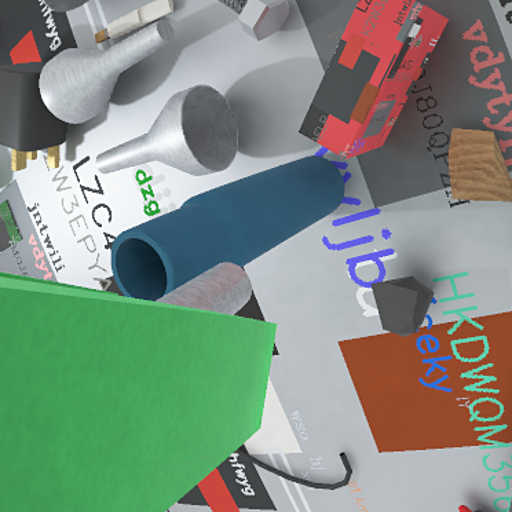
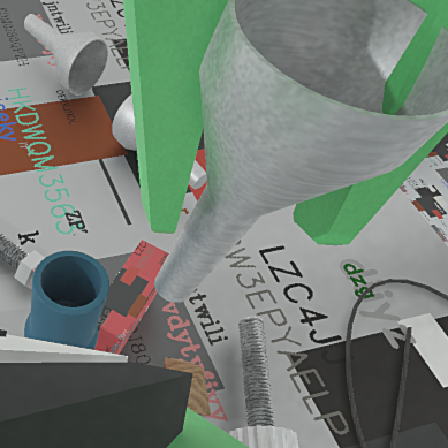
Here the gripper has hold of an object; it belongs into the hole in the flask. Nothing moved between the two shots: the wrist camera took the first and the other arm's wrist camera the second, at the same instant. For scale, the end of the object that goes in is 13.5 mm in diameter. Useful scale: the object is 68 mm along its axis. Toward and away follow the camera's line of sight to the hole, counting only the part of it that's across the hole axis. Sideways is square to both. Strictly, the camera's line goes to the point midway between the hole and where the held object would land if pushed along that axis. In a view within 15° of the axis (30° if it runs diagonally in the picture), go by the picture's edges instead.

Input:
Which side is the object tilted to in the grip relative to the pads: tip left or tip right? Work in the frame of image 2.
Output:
left
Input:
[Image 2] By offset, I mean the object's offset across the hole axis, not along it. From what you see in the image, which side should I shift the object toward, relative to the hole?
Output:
The left
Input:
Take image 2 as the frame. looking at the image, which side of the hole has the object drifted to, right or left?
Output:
right
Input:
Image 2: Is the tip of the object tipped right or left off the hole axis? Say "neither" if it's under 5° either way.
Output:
neither
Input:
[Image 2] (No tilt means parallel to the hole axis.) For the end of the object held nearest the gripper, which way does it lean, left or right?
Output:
right
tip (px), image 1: (230,284)
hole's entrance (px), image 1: (140,271)
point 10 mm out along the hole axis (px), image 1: (113,285)
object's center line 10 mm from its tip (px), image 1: (207,302)
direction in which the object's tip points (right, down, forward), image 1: [0.36, -0.43, 0.83]
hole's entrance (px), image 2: (71,280)
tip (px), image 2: (172,286)
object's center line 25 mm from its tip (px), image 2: (213,228)
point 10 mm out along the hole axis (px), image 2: (75,259)
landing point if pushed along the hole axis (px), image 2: (171,289)
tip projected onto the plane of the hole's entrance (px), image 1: (234,282)
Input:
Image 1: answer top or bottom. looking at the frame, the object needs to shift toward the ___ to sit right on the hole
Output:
top
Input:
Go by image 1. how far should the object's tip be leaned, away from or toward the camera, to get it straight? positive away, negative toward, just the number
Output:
-4°
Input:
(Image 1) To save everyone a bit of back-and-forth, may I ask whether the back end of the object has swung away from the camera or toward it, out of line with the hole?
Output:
Toward
